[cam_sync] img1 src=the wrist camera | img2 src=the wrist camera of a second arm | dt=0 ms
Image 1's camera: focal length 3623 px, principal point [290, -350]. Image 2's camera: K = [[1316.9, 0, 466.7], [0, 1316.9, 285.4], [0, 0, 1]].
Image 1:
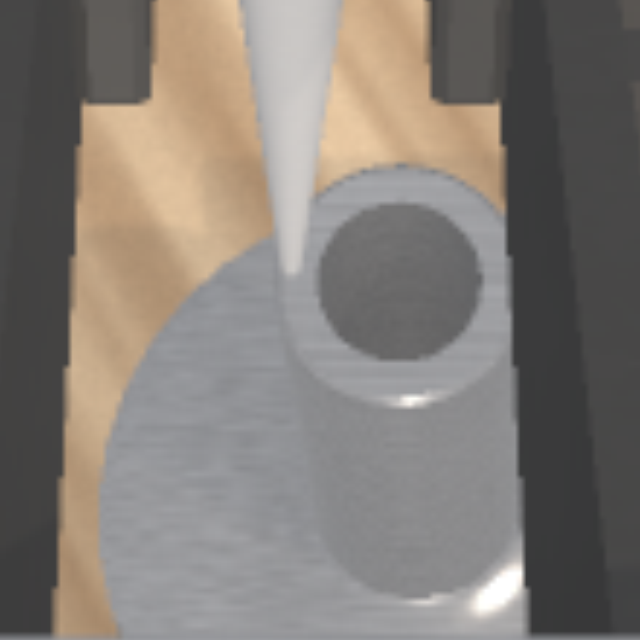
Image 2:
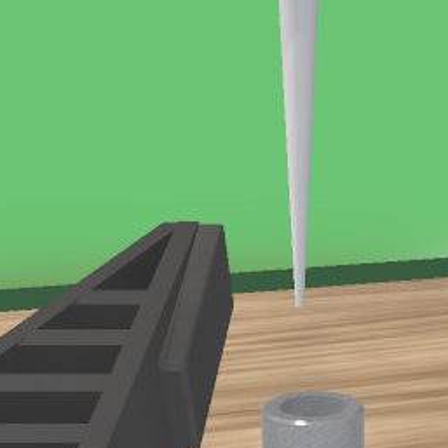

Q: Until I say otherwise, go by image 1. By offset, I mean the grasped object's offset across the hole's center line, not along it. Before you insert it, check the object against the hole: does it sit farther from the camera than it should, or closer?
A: Closer
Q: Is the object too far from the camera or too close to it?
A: Too close to the camera, by 2.4 mm.
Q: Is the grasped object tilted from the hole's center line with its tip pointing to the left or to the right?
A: left
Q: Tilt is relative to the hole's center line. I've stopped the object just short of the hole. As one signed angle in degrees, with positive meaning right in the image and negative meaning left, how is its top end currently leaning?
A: 3°
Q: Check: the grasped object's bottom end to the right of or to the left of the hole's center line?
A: left
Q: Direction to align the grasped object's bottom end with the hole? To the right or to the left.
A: right
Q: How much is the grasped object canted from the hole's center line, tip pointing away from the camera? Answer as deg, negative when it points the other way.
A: -1
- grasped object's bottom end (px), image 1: [290, 264]
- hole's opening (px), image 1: [399, 281]
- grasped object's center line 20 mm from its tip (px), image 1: [290, 124]
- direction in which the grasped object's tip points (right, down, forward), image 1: [0.00, 0.48, 0.88]
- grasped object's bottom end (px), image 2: [299, 306]
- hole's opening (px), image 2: [312, 405]
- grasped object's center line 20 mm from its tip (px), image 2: [299, 162]
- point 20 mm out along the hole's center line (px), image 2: [311, 261]
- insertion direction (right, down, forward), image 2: [-0.02, 0.97, 0.22]
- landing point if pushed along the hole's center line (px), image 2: [300, 393]
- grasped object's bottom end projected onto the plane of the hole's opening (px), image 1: [302, 334]
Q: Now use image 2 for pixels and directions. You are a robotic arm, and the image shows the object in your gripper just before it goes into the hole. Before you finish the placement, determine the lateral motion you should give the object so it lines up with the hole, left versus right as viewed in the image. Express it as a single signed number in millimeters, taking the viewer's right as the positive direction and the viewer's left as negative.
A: +1.7 mm
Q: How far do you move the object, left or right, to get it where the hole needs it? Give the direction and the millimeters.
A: 1.7 mm right
